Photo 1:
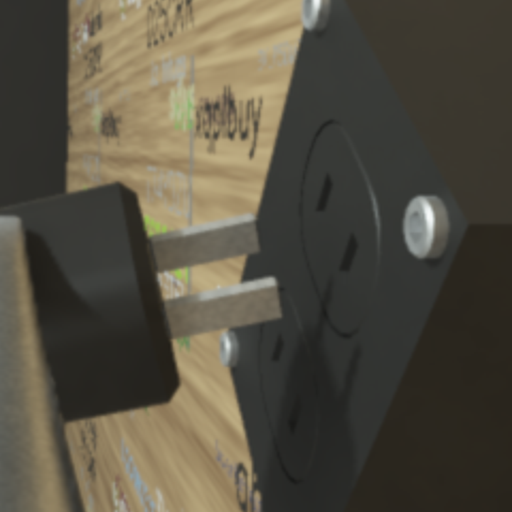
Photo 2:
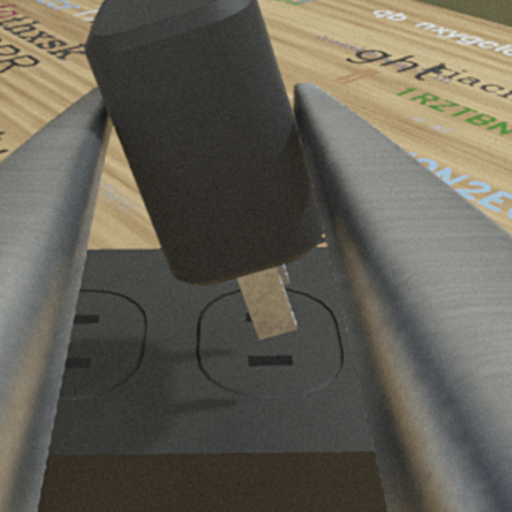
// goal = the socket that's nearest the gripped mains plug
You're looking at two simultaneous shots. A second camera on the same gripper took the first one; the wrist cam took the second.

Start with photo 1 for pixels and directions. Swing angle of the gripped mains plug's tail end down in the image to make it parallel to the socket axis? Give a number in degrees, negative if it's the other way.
-13

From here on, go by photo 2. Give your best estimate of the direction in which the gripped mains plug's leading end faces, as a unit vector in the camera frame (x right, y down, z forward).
[0.30, 0.89, 0.35]

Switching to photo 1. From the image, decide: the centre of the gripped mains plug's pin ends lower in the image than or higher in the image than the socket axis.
lower

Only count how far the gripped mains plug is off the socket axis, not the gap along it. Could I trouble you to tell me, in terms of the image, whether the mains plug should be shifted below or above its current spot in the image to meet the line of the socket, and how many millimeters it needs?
Above, 5.1 mm

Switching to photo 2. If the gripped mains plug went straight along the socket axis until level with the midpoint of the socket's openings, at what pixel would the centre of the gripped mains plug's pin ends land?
(274, 367)

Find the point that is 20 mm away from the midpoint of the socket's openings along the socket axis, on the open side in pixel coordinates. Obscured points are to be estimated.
(269, 239)

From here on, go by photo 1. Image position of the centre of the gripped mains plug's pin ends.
(269, 263)

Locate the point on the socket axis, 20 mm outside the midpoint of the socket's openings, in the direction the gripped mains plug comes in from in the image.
(196, 226)

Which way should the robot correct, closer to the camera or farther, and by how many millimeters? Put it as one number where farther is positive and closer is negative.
+6.3 mm

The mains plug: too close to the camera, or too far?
Too close

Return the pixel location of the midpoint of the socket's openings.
(335, 227)

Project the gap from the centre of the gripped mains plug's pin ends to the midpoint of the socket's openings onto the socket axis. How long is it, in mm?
11.4 mm

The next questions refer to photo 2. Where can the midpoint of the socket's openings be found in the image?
(268, 338)

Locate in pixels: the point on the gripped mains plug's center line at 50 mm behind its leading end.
(180, 39)

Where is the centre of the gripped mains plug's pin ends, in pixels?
(275, 310)

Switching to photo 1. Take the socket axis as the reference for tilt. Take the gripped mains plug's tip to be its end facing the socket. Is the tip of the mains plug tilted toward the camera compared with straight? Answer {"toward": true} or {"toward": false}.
{"toward": true}

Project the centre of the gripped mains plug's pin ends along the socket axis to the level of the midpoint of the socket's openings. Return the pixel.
(353, 263)
